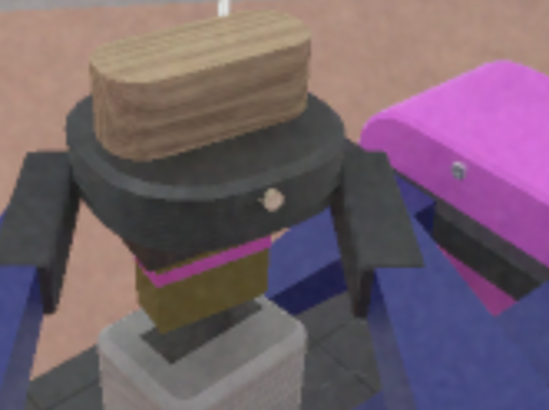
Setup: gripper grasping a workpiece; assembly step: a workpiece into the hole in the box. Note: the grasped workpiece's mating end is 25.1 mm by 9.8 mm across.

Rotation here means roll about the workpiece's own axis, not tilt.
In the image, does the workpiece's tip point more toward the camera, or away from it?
Away

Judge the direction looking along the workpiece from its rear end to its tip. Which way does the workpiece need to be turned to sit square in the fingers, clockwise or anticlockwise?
Clockwise

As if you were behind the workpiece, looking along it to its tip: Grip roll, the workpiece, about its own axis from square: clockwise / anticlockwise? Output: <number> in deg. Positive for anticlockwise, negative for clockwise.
30

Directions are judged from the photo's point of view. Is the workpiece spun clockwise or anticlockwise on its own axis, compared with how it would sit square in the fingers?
Anticlockwise

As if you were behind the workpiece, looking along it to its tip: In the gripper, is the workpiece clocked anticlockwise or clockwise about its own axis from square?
Anticlockwise
